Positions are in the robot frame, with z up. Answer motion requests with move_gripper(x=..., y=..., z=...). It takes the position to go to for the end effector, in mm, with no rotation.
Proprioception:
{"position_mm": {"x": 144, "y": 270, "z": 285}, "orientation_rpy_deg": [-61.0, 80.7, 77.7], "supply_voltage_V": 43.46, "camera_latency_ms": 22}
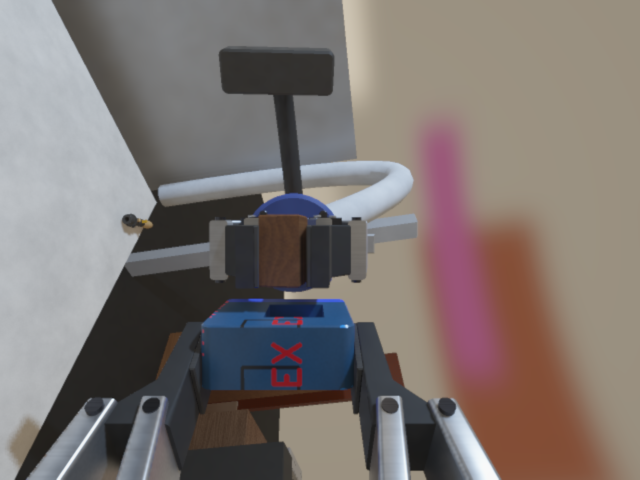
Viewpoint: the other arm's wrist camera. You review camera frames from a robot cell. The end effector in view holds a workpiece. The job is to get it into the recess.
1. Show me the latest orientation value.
[-61.0, 80.7, 77.7]
